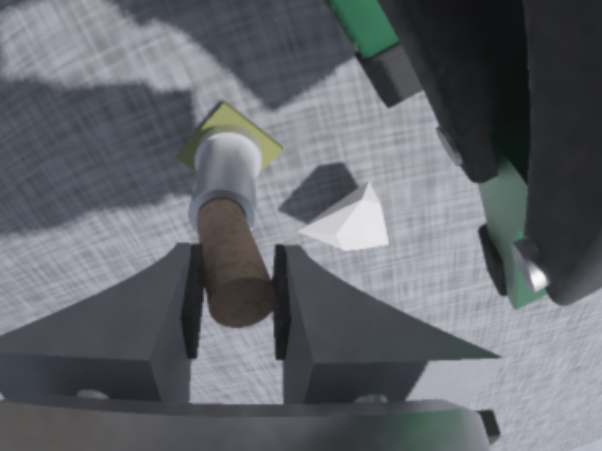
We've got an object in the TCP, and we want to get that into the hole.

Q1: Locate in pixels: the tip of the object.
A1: (220, 219)
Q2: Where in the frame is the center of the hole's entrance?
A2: (221, 217)
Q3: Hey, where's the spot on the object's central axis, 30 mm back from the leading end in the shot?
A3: (239, 291)
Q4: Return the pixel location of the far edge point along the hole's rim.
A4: (219, 237)
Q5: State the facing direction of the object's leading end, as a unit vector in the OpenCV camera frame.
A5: [-0.24, -0.69, 0.68]
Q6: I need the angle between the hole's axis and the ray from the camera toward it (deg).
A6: 36°
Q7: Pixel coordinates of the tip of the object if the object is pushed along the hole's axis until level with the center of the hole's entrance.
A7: (221, 206)
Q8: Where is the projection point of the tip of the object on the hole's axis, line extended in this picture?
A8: (220, 231)
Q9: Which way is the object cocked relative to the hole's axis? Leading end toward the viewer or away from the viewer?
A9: Away
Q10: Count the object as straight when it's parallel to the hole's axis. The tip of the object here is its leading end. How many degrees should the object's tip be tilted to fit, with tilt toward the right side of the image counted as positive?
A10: 11°
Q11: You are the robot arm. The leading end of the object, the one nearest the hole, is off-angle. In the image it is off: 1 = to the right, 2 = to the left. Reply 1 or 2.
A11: 2
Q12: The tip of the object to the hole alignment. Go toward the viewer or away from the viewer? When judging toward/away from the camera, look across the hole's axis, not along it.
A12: Away
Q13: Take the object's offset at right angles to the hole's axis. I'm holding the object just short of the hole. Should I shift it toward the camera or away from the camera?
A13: I should shift it away from the camera.
